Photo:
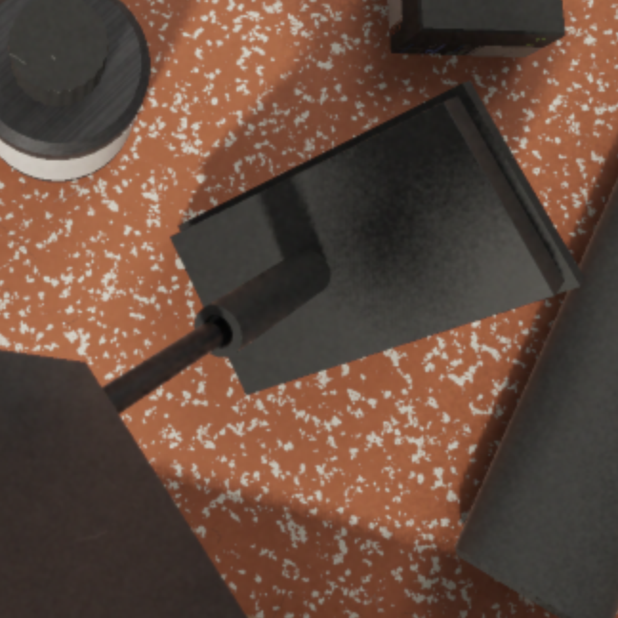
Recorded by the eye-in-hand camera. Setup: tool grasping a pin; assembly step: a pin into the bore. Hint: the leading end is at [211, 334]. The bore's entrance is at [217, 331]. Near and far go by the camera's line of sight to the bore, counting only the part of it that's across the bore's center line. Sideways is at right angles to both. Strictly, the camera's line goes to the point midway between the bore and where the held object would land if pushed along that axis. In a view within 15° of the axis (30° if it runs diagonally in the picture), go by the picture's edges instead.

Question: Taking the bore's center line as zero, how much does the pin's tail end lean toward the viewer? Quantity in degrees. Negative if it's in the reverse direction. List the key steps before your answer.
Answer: If it were straight, the pin would be seen about 36° from end-on
It's seen about 36° from end-on
Its tail end leans 36 - 36 = 0°
So: 0

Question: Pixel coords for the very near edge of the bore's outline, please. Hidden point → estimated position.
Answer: [228, 324]

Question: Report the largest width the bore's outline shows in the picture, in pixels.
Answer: 33 px

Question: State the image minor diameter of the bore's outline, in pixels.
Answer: 26 px

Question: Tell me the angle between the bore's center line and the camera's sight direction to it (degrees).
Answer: 35°

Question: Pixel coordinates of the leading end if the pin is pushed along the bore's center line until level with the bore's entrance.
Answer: [217, 331]

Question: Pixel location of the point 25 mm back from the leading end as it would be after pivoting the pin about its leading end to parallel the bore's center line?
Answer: [121, 394]
